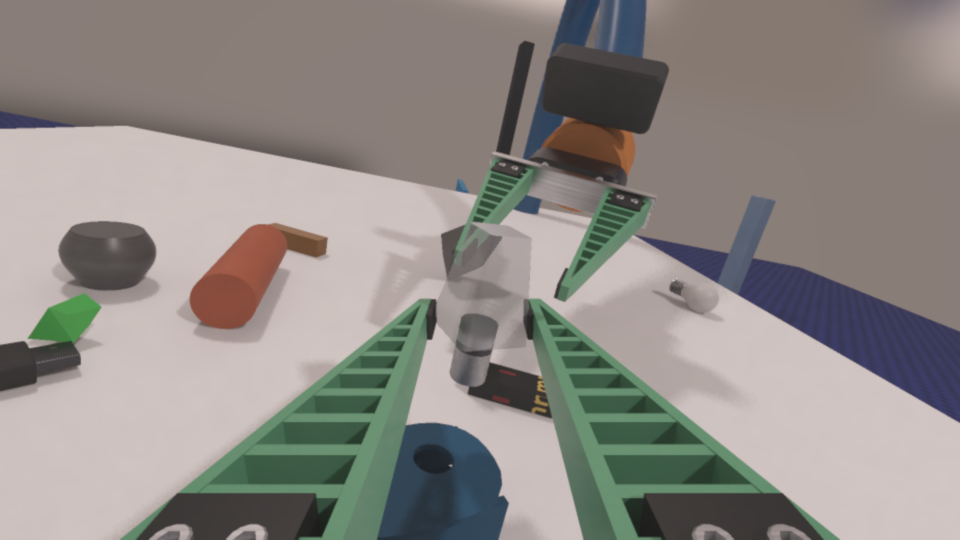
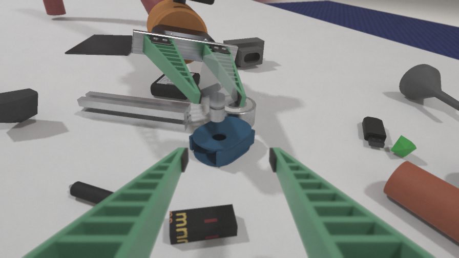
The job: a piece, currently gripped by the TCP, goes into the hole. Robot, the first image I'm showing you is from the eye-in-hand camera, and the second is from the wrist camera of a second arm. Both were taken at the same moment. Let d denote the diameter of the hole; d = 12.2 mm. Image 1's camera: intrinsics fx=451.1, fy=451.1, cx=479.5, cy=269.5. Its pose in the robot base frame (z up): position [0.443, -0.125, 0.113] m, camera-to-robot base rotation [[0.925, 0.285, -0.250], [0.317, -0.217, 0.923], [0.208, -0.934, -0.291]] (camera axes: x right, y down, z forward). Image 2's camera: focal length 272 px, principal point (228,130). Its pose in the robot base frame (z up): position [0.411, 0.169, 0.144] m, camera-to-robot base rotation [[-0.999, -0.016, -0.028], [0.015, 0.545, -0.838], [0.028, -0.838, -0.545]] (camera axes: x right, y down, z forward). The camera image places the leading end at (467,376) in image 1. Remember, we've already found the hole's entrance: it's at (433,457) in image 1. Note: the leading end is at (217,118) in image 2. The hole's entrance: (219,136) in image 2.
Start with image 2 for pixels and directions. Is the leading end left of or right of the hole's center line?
Left
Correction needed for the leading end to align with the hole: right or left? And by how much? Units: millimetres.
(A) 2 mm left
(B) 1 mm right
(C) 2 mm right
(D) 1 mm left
C
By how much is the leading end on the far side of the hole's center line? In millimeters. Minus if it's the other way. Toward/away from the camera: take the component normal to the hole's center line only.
-11
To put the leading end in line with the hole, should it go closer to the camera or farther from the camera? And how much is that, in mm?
Farther, 11 mm
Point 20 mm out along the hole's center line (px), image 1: (446,401)
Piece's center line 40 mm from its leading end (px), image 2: (217,66)
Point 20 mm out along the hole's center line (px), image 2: (219,115)
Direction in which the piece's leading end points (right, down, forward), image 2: [-0.03, 0.84, 0.54]
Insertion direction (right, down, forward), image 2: [-0.03, 0.84, 0.54]
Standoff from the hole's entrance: 23 mm
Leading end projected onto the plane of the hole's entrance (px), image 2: (216,144)
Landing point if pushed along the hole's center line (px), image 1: (452,439)
